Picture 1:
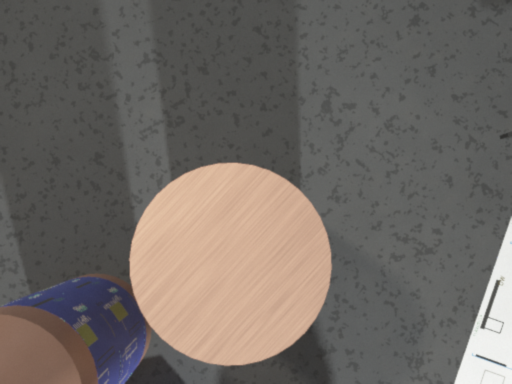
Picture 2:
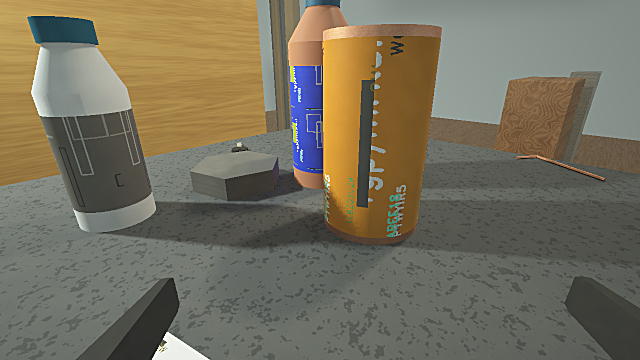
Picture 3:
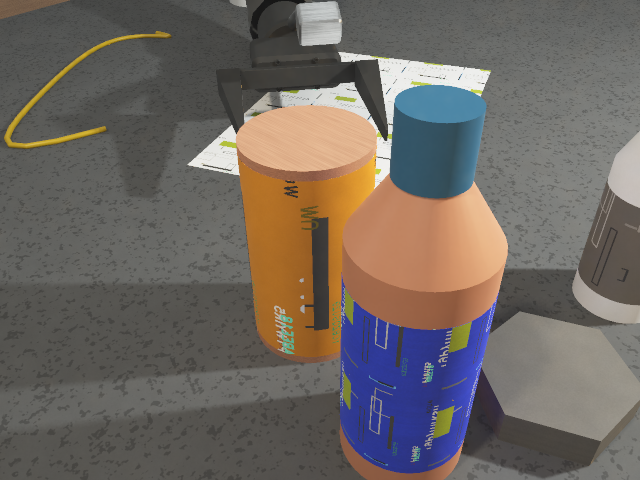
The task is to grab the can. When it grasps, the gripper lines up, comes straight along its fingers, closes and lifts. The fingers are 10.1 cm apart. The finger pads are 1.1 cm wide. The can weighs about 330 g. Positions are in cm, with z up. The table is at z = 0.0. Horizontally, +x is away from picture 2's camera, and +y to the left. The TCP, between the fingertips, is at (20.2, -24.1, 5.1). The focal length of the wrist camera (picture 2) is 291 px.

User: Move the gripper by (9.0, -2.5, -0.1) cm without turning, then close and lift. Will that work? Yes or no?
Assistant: No

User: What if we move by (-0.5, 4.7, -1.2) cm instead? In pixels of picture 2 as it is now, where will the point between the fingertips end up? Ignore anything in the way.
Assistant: (190, 343)

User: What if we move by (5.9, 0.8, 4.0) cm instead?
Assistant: (331, 102)

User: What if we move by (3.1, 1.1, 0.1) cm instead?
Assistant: (327, 226)

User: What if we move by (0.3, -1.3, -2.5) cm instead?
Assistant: (409, 349)
